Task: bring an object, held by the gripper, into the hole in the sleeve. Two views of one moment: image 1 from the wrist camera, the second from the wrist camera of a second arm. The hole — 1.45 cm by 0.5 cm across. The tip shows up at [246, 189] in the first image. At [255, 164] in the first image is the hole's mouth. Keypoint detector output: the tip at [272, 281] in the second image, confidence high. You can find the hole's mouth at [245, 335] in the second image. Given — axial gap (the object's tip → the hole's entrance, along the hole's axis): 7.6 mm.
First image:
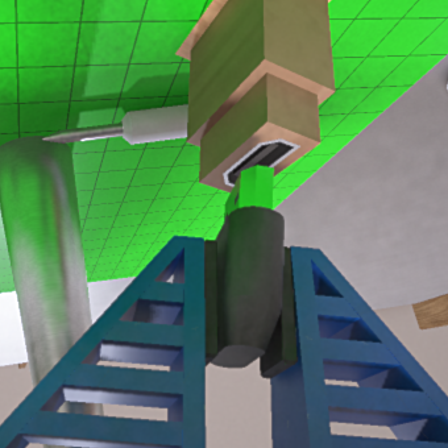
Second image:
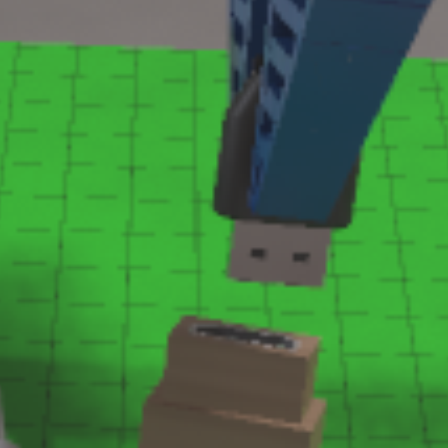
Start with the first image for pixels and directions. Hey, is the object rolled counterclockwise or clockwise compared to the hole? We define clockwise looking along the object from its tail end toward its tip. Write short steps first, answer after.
Across its tip, its midline runs from [232, 187] to [259, 191]
Matched to the hole, that would run from [234, 184] to [256, 193]
So it's rolled about 20° counterclockwise
So: Counterclockwise
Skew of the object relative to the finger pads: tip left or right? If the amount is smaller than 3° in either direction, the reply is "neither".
Right
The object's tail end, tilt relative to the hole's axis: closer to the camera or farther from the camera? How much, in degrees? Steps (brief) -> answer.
Tip at [246, 189]
20 mm back along its center line: [239, 299]
If it were straight, that would be at [246, 301]
The difference has a component of 1.6 px closer to the camera
At about 2.19 px/mm, that's 1.6 / 2.19 = 0.7 mm
Its tail end leans asin(0.7 / 20) = 2° that way, so its tip points farther from the camera
So: 2° closer
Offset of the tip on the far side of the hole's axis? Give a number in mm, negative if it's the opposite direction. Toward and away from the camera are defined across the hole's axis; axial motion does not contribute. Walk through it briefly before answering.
The first image: tip at [246, 189], hole at [255, 164]
The second image: tip at [272, 281], hole at [245, 335]
Let g be the gap along the axis, d the offset away from the first image's camera, and s the offset to the right in the first image
s ≈ -1.6 mm
In the first image it looks 3.9 mm out along the axis: 0.82 g + 0.57 d + 0.01 s = 3.9
In the second image it looks 2.8 mm across the axis (right is positive): -0.88 d + 0.48 s = 2.8
Solving: g = 7.6 mm, d = -4.1 mm
So: -4.1
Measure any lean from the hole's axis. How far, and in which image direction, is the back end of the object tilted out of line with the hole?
3° to the left
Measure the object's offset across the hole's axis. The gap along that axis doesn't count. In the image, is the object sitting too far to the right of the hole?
No
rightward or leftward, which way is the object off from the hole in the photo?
leftward
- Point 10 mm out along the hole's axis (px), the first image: [255, 213]
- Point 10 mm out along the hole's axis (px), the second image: [254, 268]
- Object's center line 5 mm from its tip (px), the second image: [277, 247]
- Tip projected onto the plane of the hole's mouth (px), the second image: [265, 331]
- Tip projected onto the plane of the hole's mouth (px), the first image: [245, 151]
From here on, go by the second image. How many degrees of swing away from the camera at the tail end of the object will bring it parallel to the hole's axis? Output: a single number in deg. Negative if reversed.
-4
